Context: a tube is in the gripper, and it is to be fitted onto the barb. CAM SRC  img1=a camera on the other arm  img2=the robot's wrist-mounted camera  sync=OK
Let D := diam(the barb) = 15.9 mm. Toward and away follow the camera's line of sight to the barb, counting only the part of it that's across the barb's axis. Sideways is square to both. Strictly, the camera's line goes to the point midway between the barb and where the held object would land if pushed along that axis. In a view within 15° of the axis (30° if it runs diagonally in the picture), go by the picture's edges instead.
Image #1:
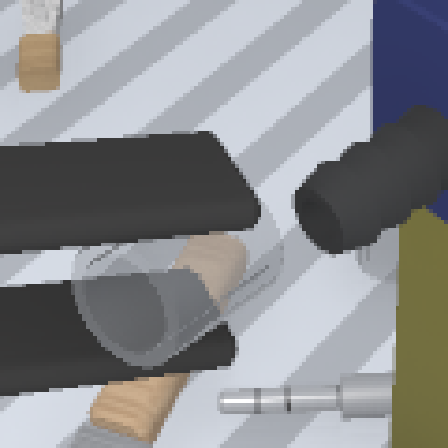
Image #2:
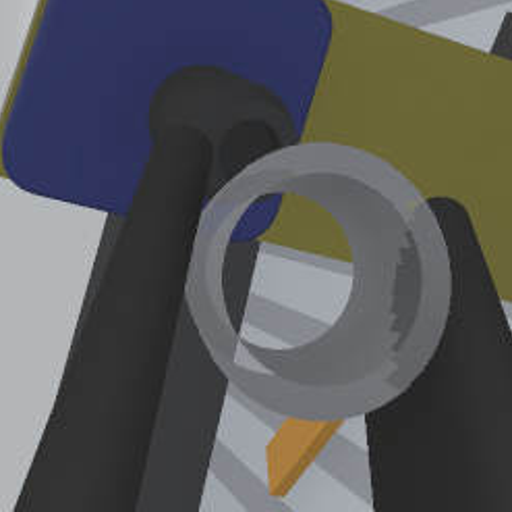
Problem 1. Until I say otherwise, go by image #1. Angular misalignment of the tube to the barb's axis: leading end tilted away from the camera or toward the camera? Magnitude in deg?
Away, 20°
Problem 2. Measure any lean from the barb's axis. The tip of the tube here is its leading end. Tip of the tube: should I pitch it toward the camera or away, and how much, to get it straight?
Toward, 20°
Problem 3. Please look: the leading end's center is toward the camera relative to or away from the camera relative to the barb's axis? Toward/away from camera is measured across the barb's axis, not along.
Away
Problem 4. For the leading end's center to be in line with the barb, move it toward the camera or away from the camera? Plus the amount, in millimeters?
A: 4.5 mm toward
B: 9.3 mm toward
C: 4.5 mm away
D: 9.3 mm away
B
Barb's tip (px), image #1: [318, 221]
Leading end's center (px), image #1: [231, 235]
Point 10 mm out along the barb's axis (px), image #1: [270, 251]
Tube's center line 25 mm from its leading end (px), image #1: [131, 299]
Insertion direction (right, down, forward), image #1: [0.76, -0.40, 0.51]
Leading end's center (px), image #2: [280, 268]
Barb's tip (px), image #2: [250, 152]
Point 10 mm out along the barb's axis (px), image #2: [275, 170]
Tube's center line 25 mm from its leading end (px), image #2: [319, 275]
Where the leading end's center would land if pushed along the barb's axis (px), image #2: [254, 242]
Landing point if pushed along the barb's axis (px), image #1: [278, 206]
